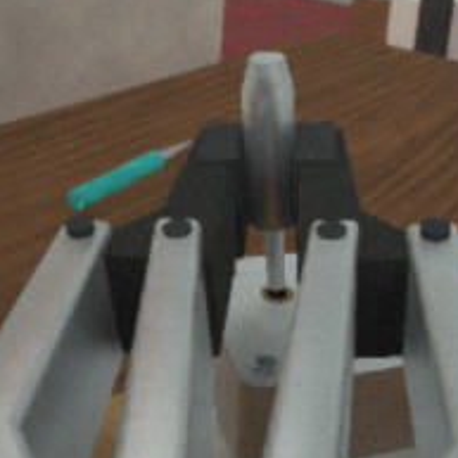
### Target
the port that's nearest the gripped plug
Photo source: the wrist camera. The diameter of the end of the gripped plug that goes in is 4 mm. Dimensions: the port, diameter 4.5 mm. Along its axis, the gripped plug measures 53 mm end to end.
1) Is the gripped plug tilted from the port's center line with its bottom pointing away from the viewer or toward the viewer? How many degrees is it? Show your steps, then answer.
Bottom at (276, 286)
50 mm back along its center line: (267, 73)
If it were straight, that would be at (296, 70)
The difference has a component of 4.5 px toward the viewer
At about 1.58 px/mm, that's 4.5 / 1.58 = 2.8 mm
Its rear end leans asin(2.8 / 50) = 3° that way, so its bottom points away from the viewer
So: away, 3°

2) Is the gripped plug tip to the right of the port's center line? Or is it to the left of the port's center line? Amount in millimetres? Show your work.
Bottom at (276, 286), port at (277, 293)
Gap along the axis ≈ 2.4 mm
Pushed straight in, it lands at (275, 295)
Its miss has a component of 1.7 px to the left
Scale that way ≈ 4.56 px/mm
Offset = 1.7 / 4.56 = 0.4 mm
So: left, 0.4 mm

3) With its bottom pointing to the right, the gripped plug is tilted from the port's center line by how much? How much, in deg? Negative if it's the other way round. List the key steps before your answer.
Bottom at (276, 286)
50 mm back along its center line: (267, 73)
If it were straight, that would be at (296, 70)
The difference has a component of 28.3 px to the left
At about 5.28 px/mm, that's 28.3 / 5.28 = 5.4 mm
Its rear end leans asin(5.4 / 50) = 6° that way, so its bottom points to the right
So: 6

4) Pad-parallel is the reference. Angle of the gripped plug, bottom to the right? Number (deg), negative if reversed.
0
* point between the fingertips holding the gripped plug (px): (272, 171)
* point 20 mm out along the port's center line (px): (284, 216)
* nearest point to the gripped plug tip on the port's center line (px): (278, 284)
